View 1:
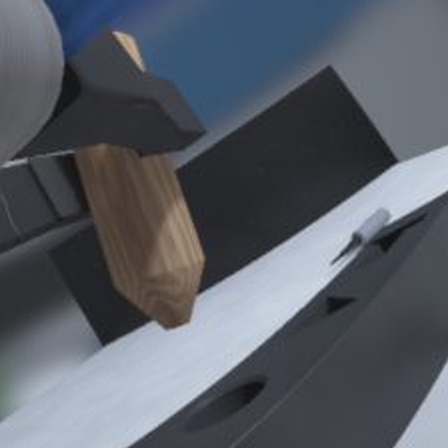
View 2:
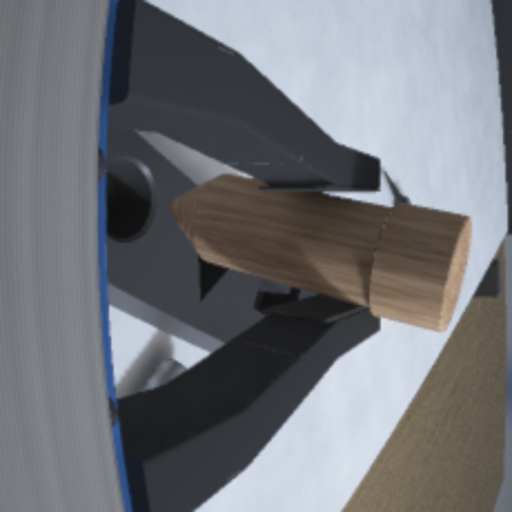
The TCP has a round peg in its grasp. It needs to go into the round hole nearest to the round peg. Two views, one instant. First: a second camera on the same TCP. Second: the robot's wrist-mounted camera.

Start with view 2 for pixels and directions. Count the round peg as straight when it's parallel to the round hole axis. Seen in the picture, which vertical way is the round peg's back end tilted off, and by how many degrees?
Down, 11.1°
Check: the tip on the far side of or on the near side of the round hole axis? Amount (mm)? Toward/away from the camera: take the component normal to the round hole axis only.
1.7 mm to the near side
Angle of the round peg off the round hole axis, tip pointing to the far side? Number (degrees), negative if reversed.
-6.3
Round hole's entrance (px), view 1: x=222, y=403
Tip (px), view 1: x=177, y=325
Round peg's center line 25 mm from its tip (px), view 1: x=151, y=246
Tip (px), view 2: x=178, y=207
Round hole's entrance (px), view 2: x=126, y=199
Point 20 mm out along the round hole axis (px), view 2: x=164, y=199
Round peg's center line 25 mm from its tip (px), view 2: x=243, y=223
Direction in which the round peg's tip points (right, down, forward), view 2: [-0.93, -0.19, 0.32]
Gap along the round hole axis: 28.6 mm
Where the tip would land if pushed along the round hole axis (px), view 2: x=122, y=206
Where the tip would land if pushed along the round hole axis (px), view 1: x=227, y=403
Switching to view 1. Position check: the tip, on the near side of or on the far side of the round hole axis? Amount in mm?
2.8 mm to the near side
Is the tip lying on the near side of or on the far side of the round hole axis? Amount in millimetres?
2.8 mm to the near side
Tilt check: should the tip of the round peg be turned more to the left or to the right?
right
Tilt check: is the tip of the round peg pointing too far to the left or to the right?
left
